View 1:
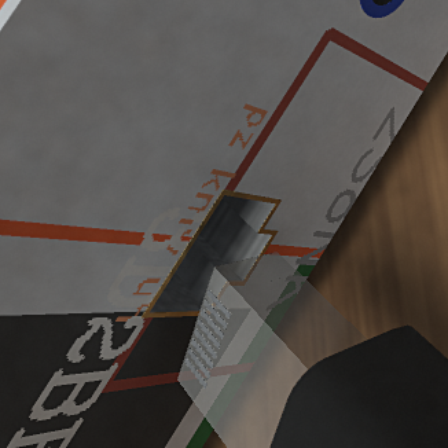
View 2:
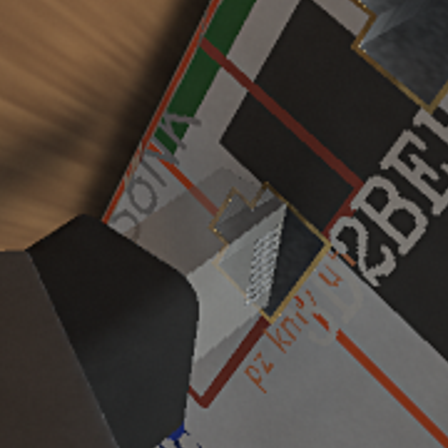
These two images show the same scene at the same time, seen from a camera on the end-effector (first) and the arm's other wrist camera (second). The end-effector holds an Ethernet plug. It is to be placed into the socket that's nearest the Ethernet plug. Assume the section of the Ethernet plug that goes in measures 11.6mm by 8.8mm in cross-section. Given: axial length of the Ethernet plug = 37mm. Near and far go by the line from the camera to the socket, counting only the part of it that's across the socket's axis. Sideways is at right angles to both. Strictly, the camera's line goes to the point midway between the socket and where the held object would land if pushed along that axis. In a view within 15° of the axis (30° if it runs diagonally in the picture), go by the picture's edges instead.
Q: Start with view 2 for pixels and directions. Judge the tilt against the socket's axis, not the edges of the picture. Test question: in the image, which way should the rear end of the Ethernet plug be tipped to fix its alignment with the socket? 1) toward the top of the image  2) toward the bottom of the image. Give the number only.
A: 1

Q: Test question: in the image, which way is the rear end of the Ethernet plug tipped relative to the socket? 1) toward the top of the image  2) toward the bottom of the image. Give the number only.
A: 2

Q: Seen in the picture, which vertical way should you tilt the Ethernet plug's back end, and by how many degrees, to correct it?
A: Up, 3°

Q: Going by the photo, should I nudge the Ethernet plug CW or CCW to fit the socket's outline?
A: Nudge it 18° CW.

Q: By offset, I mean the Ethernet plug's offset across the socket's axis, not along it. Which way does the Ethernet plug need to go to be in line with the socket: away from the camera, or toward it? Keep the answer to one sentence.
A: It needs to go away from the camera.

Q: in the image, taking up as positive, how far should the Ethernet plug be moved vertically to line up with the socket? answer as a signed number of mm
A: -2.4 mm

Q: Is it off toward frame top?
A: Yes
